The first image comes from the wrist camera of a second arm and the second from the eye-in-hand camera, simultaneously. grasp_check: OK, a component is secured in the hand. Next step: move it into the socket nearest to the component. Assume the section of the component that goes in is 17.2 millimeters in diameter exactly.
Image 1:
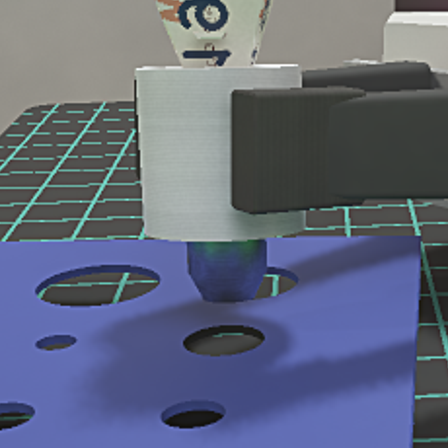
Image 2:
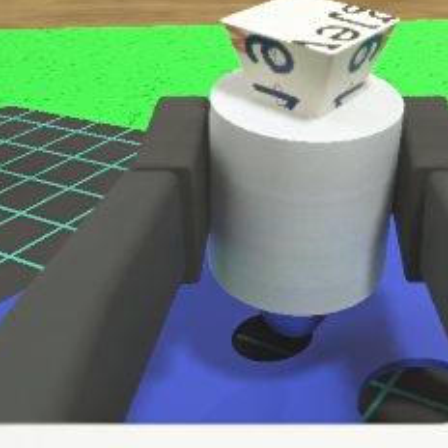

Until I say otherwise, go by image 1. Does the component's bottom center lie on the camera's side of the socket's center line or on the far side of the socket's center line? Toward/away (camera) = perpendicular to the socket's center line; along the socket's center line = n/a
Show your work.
Image 1: bottom at [229, 297], socket at [224, 340]
Image 2: bottom at [293, 318], socket at [272, 335]
Let g be the gap along the axis, d the offset away from image 1's camera, and s the offset to the right in image 1
s ≈ 1.8 mm
In image 1 it looks 9.1 mm out along the axis: 0.93 g + 0.37 d = 9.1
In image 2 it looks 4.6 mm across the axis (right is positive): 0.84 d - 0.54 s = 4.6
Solving: g = 7.1 mm, d = 6.6 mm
Final answer: far side
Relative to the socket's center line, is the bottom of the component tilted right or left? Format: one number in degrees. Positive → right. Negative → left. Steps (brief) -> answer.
Bottom at [229, 297]
50 mm back along its center line: [219, 67]
If it were straight, that would be at [211, 71]
The difference has a component of 7.6 px right
At about 4.82 px/mm, that's 7.6 / 4.82 = 1.6 mm
Its rear end leans asin(1.6 / 50) = 2° that way, so its bottom points left
Final answer: -2
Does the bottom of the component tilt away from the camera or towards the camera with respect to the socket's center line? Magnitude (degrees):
9 degrees towards
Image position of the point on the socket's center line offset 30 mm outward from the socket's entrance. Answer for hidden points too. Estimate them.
[213, 207]
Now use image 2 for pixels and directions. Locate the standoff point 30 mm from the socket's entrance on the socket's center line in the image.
[260, 209]
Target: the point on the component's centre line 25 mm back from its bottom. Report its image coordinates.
[299, 214]
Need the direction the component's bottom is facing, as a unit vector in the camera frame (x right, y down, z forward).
[-0.06, 0.92, 0.40]
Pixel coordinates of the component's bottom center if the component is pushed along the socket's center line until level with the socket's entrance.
[295, 347]
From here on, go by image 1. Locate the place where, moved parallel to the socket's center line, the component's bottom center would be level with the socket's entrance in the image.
[231, 328]
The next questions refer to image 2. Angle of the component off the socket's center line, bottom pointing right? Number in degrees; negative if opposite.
-7
